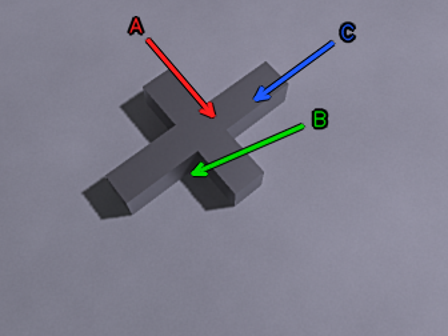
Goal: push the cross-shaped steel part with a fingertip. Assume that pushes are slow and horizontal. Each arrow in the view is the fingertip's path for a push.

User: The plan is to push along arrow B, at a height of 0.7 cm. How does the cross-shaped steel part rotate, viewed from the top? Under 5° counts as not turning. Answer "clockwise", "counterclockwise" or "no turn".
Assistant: clockwise
